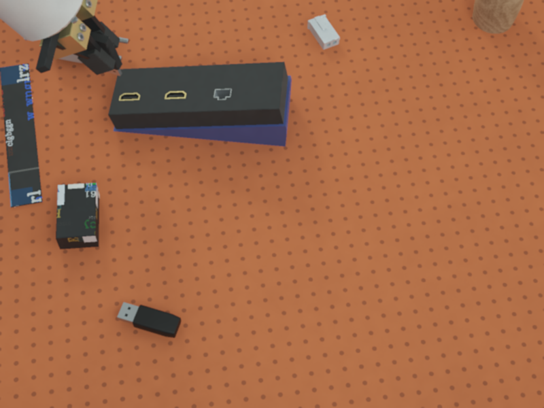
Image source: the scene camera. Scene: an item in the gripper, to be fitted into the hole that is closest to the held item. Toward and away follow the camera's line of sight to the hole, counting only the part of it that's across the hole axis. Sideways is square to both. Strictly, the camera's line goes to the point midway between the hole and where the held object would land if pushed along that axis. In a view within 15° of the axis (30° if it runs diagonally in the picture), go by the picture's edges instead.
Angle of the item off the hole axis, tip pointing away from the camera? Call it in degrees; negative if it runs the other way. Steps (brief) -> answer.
Tip at [113, 71]
30 mm back along its center line: [101, 45]
If it were straight, that would be at [100, 44]
The difference has a component of 1.9 px towards the camera
At about 0.98 px/mm, that's 1.9 / 0.98 = 1.9 mm
Its back end leans asin(1.9 / 30) = 4° that way, so its tip points away from the camera
Final answer: 4
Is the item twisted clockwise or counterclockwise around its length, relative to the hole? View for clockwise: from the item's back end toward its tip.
Clockwise
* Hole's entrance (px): [129, 96]
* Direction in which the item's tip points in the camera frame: [0.13, 0.48, 0.87]
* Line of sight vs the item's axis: 42 degrees
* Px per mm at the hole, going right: 1.3
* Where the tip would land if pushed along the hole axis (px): [126, 96]
